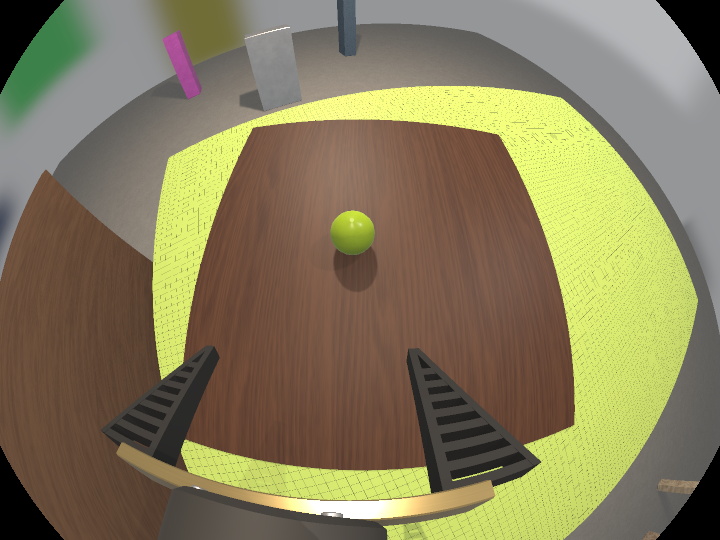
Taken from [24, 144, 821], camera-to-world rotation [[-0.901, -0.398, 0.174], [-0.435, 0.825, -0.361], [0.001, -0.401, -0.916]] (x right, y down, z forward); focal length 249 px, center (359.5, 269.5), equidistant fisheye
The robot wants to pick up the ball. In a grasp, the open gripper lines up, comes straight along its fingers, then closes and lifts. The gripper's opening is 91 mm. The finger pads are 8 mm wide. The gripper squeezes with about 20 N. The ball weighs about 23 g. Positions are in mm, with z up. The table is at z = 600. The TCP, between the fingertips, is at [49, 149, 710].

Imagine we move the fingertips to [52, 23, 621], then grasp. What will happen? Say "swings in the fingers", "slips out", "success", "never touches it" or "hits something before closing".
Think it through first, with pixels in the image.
Open fingertips: [340, 238] and [434, 236]
Their height above the table: 21 mm
Way in: a finger hits the ball at [339, 238].
Answer: hits something before closing
